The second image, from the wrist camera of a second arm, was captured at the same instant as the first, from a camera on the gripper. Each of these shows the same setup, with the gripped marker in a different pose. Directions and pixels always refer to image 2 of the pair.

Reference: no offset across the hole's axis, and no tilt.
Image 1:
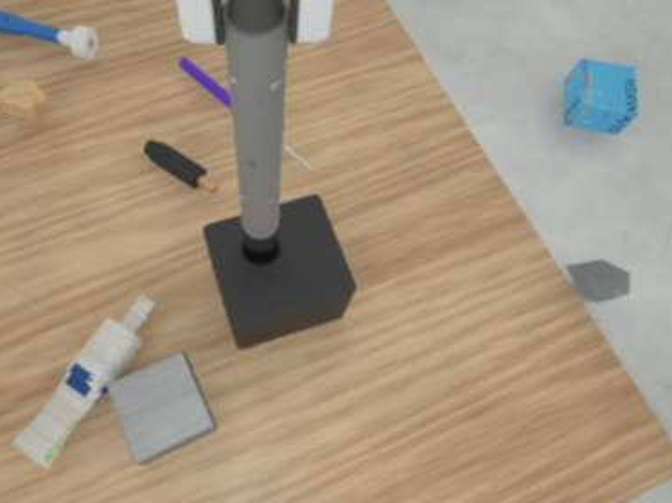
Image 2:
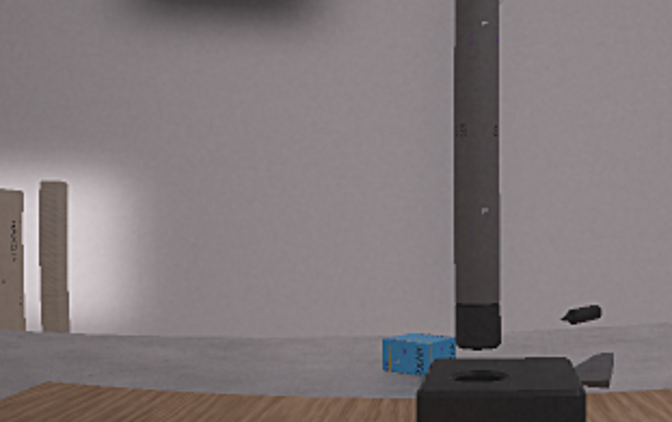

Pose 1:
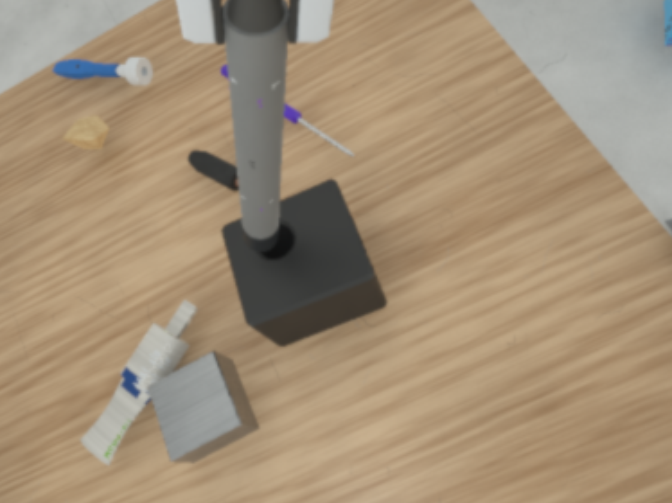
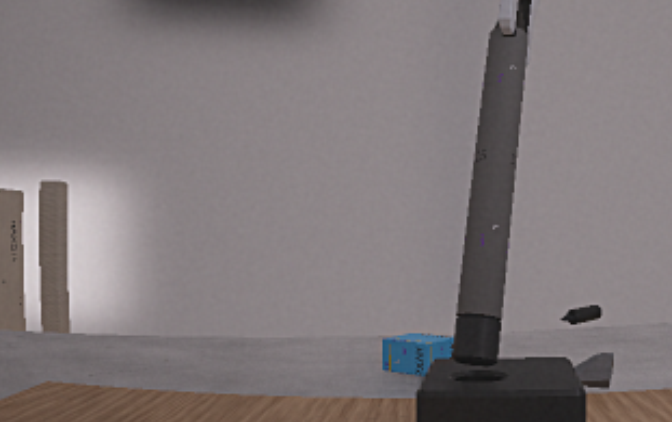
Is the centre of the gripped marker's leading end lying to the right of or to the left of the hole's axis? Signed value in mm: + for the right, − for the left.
-1.2
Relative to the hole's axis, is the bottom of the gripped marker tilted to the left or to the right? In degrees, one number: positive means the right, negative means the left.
-6.4
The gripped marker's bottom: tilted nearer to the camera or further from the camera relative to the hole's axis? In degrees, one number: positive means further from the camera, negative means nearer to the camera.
-18.3
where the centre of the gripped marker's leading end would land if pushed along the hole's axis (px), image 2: x=474, y=378
